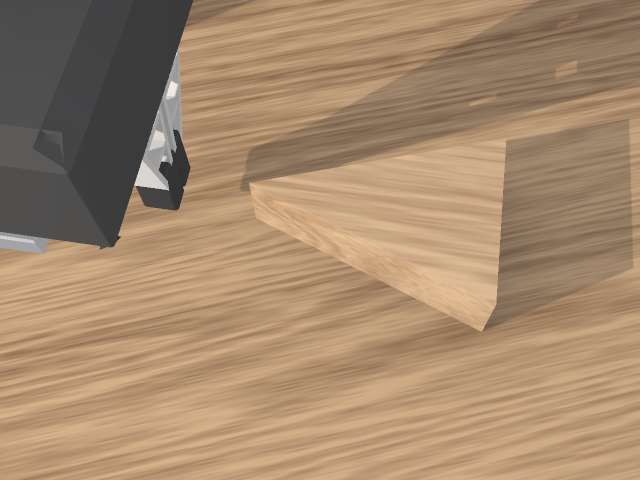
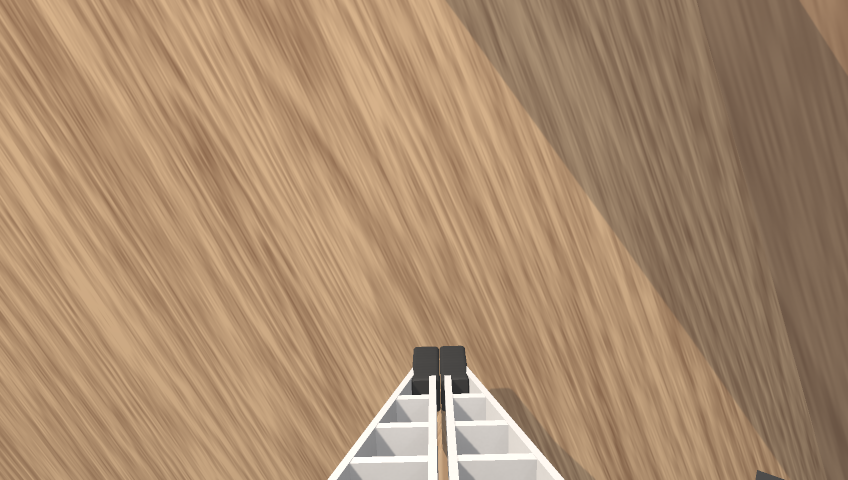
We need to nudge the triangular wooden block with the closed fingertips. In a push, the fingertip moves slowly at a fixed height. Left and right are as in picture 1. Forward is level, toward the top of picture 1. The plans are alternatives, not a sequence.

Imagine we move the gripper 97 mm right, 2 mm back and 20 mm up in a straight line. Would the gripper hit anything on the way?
Yes

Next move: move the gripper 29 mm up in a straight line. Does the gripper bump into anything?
No.

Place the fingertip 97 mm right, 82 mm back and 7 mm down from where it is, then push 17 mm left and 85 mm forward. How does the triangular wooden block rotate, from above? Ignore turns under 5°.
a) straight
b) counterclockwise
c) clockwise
b
